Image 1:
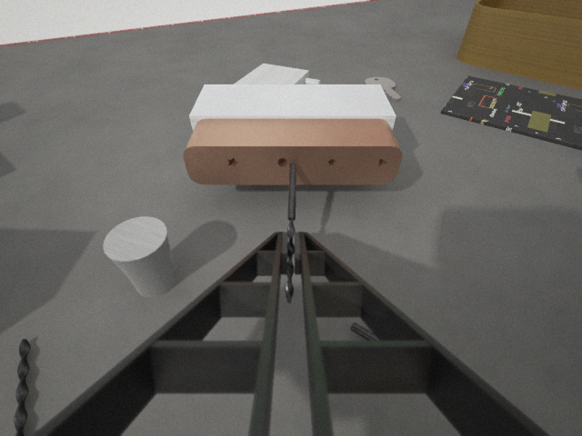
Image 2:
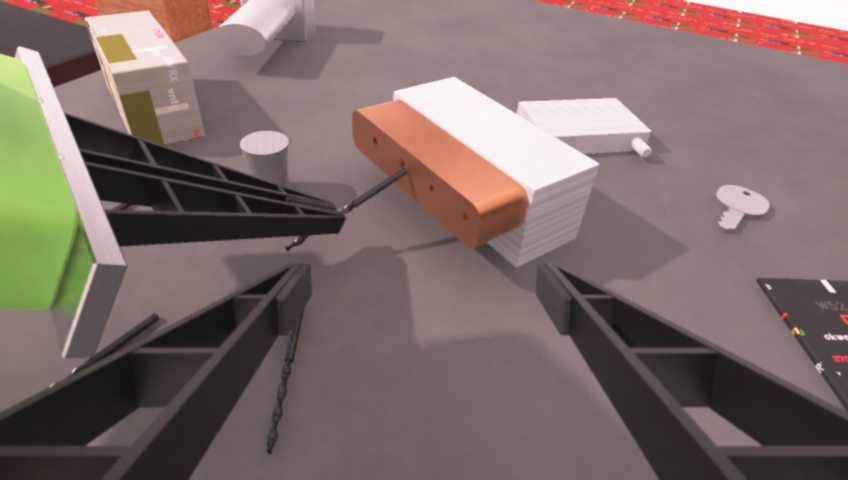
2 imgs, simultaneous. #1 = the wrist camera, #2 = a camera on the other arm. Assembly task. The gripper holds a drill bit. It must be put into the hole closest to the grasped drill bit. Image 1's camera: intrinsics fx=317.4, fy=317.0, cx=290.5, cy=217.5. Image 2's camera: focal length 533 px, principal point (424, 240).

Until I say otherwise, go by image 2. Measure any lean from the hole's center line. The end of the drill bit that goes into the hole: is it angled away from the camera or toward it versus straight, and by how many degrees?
Toward the camera, 14°

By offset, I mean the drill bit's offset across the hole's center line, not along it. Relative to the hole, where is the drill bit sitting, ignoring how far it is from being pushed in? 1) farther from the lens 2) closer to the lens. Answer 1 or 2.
2

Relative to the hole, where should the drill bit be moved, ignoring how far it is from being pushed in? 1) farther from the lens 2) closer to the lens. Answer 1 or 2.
1

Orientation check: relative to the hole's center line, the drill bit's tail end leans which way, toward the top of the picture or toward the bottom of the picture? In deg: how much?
down, 15°
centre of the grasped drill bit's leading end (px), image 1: (293, 164)
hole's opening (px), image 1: (282, 162)
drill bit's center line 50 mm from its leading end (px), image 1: (289, 279)
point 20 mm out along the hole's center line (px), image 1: (281, 192)
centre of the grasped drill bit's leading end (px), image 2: (405, 170)
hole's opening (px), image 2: (401, 163)
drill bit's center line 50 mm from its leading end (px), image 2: (303, 238)
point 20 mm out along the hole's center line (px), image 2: (360, 176)
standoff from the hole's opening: 1.0 mm
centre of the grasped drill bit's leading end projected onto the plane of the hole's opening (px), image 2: (407, 169)
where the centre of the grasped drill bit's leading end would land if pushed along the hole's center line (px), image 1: (293, 163)
